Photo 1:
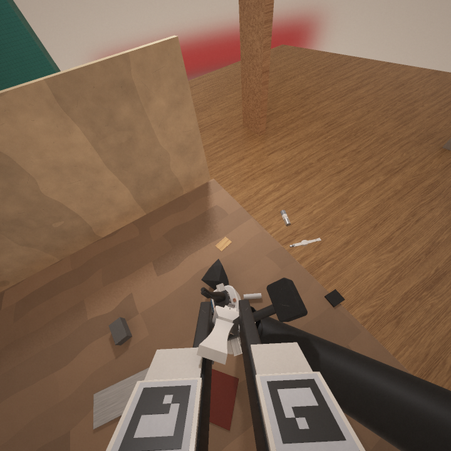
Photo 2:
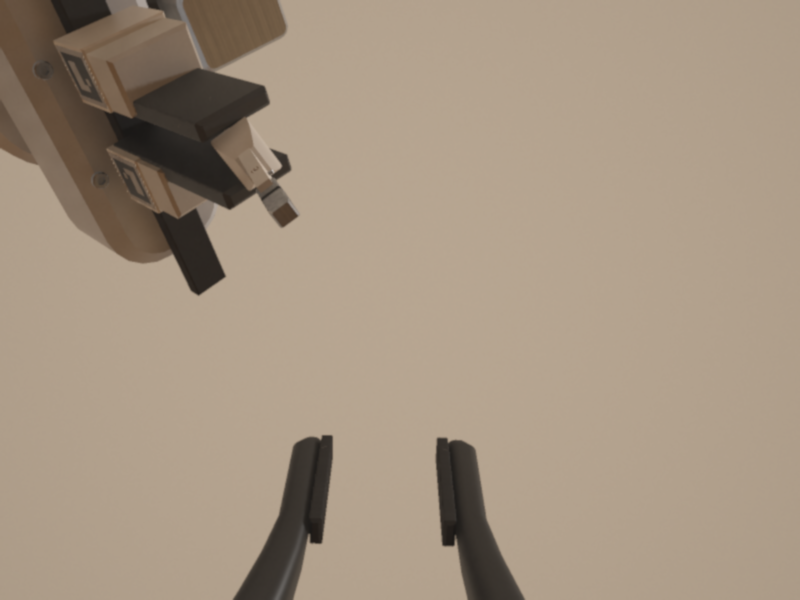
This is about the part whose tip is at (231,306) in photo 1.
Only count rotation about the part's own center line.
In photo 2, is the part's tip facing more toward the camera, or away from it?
toward
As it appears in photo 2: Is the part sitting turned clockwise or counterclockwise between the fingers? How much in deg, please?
17° counterclockwise
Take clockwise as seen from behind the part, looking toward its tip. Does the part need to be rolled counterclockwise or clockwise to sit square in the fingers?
counterclockwise
